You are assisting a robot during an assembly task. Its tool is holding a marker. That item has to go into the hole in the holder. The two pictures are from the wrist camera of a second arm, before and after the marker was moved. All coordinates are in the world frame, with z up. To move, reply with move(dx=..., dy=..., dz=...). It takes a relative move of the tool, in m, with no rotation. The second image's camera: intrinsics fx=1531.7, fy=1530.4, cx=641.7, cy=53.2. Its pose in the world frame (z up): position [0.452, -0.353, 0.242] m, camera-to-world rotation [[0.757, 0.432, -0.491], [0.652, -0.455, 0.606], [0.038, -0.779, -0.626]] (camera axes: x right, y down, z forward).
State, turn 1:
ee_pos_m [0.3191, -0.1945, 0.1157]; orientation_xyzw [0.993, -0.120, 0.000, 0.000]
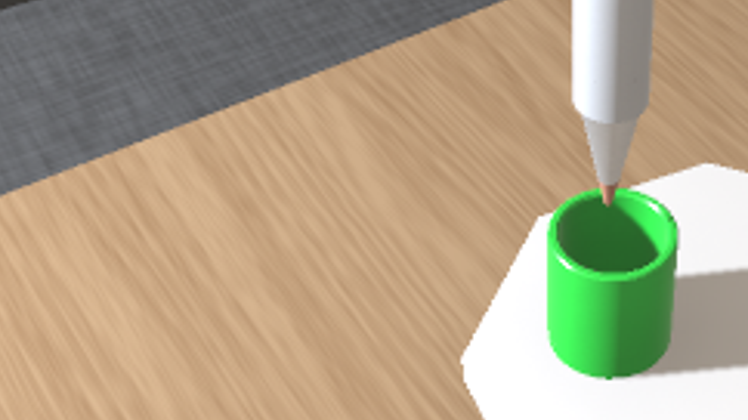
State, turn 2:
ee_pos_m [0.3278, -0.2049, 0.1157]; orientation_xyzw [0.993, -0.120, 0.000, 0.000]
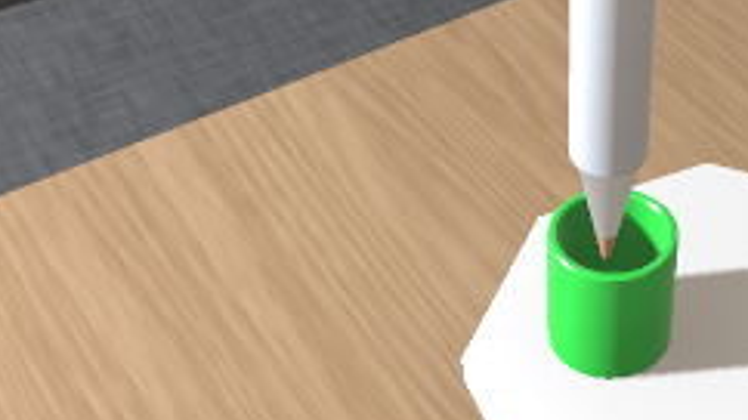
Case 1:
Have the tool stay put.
move(dx=0.0000, dy=0.0000, dz=0.0000)
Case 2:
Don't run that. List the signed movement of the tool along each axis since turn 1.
[0.0087, -0.0104, 0.0000]
